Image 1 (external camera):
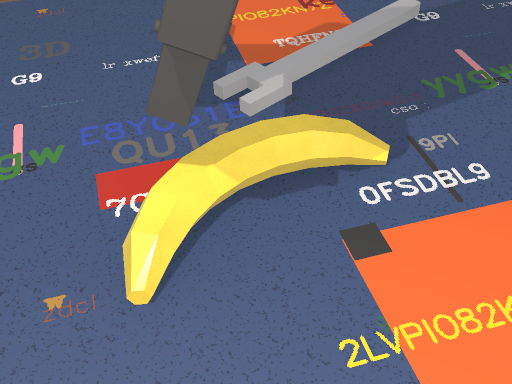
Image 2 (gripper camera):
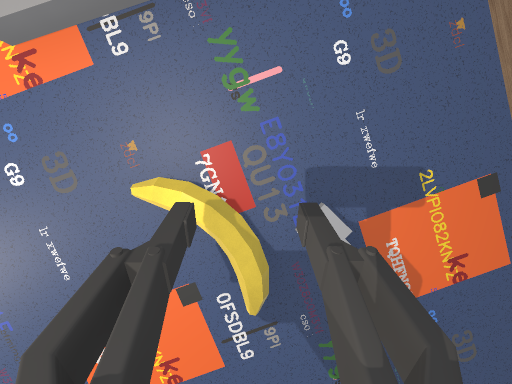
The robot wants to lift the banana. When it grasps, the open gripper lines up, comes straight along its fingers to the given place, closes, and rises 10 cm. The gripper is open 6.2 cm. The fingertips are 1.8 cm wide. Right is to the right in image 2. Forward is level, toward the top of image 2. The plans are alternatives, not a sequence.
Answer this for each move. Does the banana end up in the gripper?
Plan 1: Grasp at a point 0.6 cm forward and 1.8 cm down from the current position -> No
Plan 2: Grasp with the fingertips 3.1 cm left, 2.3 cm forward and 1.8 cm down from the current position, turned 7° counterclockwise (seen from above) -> No
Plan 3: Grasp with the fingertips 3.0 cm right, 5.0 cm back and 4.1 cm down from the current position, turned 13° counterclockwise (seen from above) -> No
